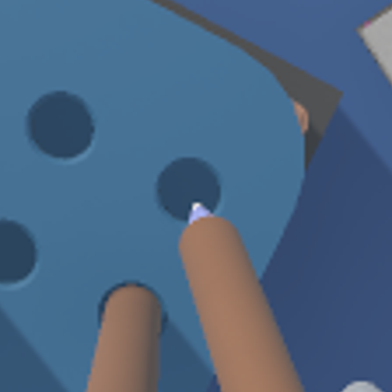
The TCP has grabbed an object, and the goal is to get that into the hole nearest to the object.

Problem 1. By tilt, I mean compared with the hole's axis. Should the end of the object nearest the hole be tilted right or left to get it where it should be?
right
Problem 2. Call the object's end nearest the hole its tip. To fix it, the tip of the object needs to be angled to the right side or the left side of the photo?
It needs to be angled to the right side.
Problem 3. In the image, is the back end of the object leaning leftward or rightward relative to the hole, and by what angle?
Rightward, 4.6°
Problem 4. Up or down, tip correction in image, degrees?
Down 10.7°
